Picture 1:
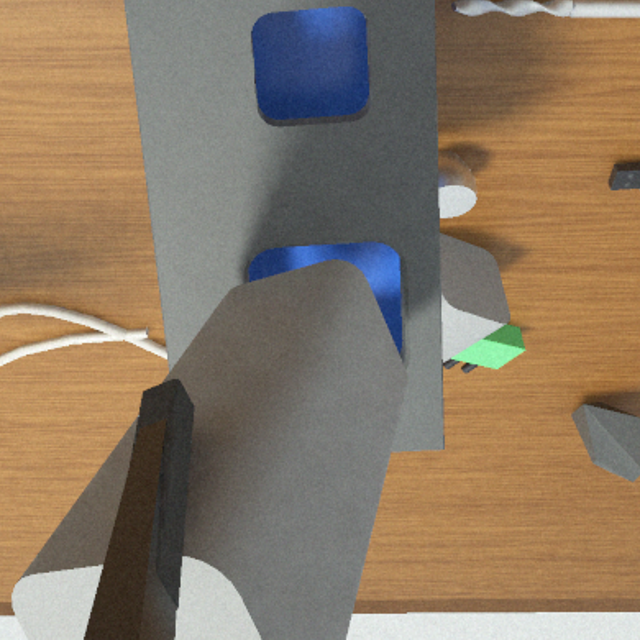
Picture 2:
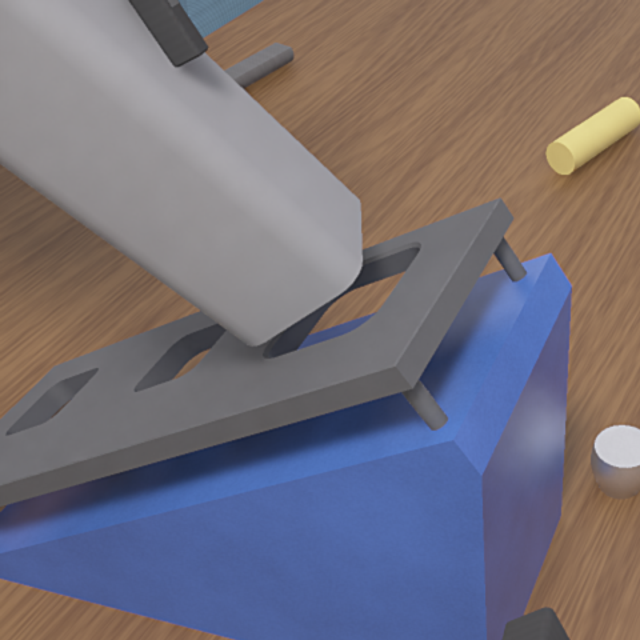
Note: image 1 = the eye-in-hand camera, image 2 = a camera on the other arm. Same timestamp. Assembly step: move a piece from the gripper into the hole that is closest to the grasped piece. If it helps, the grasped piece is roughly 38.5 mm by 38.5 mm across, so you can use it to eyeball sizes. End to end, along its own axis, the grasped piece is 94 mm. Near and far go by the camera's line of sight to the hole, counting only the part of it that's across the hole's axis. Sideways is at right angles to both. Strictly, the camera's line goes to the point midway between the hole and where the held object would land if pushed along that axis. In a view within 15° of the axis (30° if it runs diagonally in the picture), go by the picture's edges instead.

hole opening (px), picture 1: (327, 317)
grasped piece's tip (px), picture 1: (312, 343)
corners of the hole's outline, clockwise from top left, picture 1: (245, 251), (402, 241), (407, 381), (257, 388)
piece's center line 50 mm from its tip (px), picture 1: (250, 477)
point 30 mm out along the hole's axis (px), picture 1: (335, 380)
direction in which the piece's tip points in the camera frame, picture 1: [0.32, -0.30, 0.90]
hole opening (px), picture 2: (342, 298)
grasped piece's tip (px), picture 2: (303, 269)
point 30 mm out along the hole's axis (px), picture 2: (272, 208)
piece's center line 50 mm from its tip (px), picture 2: (145, 137)
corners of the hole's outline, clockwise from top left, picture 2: (323, 276), (426, 238), (366, 325), (255, 361)
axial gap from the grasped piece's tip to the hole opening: 13 mm
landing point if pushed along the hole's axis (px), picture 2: (334, 308)
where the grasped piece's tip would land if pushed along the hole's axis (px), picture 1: (310, 317)

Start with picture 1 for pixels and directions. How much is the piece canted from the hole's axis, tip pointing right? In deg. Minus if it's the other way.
+16

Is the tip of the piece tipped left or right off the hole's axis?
right

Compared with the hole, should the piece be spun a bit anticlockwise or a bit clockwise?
clockwise

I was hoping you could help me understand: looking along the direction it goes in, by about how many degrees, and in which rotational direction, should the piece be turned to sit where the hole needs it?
20° clockwise

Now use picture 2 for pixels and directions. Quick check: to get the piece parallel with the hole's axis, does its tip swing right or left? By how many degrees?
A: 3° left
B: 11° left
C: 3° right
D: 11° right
B
